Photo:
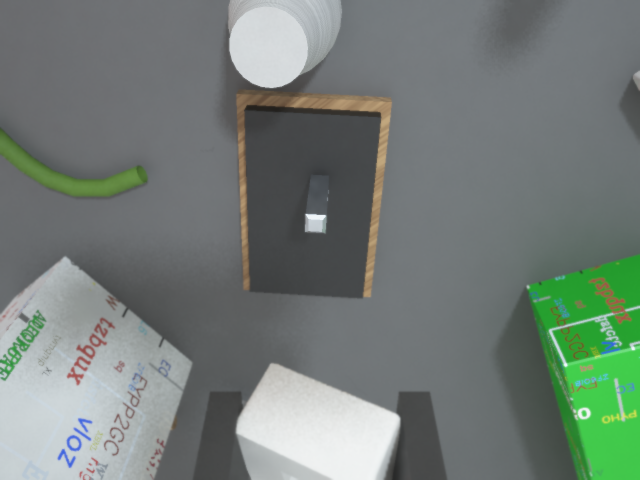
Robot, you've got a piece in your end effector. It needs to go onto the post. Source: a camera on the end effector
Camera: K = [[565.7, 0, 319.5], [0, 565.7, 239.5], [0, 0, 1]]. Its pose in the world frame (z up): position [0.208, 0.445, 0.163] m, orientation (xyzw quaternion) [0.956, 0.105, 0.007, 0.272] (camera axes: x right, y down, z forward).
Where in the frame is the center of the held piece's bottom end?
(336, 417)
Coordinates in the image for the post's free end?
(315, 225)
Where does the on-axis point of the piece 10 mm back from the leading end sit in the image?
(311, 468)
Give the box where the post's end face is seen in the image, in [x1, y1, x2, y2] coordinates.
[308, 219, 322, 231]
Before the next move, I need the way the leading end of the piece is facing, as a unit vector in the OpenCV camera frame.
[0.44, -0.69, 0.58]
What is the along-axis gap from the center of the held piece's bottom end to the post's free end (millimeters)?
72 mm
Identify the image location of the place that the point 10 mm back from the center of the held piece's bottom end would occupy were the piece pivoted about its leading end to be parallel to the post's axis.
(335, 465)
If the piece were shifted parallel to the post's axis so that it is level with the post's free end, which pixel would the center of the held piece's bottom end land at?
(341, 221)
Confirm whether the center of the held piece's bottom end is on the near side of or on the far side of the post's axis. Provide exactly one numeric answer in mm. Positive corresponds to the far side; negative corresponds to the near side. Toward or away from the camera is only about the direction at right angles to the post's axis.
-2
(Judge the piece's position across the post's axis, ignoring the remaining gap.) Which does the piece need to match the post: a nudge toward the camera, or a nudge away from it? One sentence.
It needs a nudge away from the camera.
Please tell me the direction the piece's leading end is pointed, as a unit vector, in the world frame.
[0.34, 0.36, -0.87]
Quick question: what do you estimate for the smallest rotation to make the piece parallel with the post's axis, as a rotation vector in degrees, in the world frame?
[-22, 20, 0]
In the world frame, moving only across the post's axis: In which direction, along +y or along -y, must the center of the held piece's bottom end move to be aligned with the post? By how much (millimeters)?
-y, 3 mm
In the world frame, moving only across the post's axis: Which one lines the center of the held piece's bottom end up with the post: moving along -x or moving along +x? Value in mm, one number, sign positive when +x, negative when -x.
-7
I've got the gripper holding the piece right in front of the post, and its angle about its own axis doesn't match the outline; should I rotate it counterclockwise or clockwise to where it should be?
Rotate it 2.4° clockwise.
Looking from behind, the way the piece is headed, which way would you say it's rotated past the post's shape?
Counterclockwise.
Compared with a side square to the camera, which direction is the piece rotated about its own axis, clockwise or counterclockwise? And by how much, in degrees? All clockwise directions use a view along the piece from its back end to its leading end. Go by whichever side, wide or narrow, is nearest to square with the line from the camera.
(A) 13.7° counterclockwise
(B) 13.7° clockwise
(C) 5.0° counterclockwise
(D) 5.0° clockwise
A
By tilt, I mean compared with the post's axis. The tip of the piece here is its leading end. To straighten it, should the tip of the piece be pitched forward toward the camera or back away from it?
The tip should be pitched back away from the camera.
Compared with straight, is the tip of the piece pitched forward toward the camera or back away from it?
The tip is pitched forward toward the camera.
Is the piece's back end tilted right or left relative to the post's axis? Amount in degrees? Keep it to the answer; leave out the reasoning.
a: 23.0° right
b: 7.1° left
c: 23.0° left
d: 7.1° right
c
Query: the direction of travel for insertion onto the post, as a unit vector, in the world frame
[0.00, 0.00, -1.00]
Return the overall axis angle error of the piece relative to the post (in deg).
29.6°
